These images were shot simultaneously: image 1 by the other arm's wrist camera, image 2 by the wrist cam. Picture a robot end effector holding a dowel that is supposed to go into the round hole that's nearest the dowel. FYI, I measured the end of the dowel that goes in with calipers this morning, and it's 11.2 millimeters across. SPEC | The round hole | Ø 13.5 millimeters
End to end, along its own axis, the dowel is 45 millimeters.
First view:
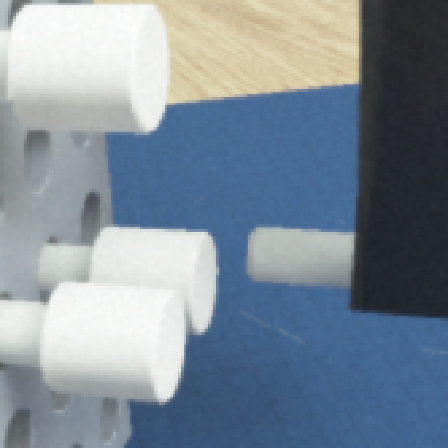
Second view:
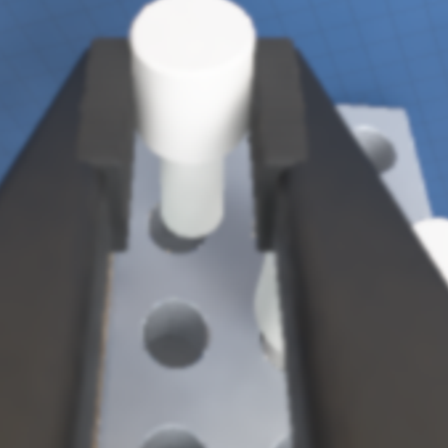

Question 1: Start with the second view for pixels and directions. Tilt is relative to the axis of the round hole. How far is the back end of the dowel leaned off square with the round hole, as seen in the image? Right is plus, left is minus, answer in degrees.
-6°
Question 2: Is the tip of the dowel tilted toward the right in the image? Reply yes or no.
yes
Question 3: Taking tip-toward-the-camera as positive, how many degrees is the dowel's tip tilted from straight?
3 degrees
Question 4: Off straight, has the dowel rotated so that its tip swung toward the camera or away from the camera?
Toward the camera
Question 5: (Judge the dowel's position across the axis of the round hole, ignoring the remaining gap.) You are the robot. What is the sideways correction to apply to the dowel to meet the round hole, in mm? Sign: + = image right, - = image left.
+0.8 mm
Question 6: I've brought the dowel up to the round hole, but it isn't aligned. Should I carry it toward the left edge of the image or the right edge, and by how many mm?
The right edge, 0.8 mm
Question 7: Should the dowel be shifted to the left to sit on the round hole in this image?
No
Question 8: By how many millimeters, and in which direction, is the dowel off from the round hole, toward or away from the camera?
4.7 mm away from the camera
